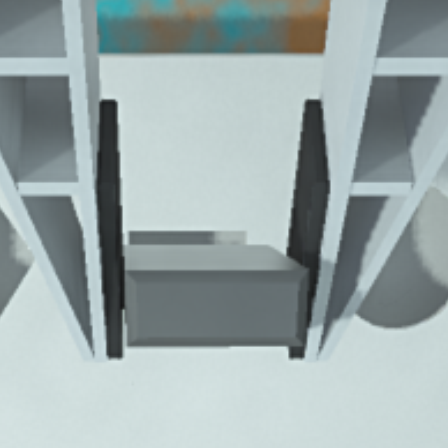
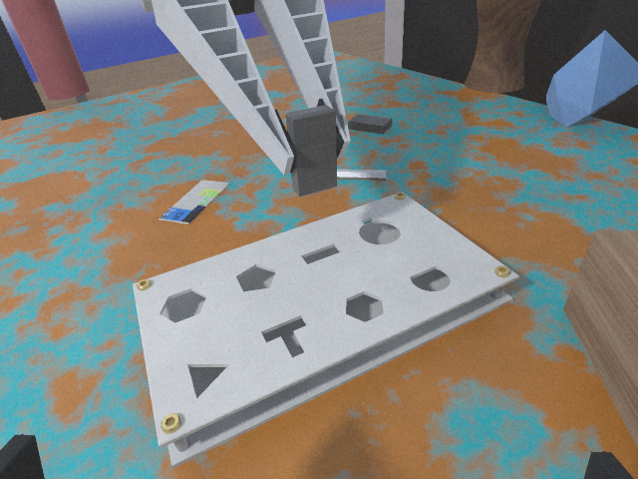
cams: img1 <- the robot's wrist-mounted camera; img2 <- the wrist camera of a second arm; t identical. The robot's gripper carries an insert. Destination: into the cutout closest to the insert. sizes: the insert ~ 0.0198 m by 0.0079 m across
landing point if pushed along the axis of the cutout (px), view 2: (321, 252)
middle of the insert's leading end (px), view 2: (315, 190)
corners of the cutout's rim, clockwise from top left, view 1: (128, 231), (247, 231), (245, 283), (128, 283)
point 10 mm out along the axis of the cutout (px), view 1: (188, 263)
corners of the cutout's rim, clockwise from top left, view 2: (300, 255), (334, 243), (341, 251), (307, 264)
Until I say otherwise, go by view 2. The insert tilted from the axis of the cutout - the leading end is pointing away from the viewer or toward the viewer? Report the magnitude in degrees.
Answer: toward, 1°
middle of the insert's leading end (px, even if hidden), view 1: (194, 275)
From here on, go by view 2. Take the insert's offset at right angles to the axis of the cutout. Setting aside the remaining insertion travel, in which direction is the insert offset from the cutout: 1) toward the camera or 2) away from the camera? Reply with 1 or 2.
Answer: 2
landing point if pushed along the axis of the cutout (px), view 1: (189, 252)
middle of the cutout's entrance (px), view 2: (321, 253)
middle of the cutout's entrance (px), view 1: (187, 257)
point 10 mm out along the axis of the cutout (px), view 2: (319, 238)
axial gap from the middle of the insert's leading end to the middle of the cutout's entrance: 38.3 mm
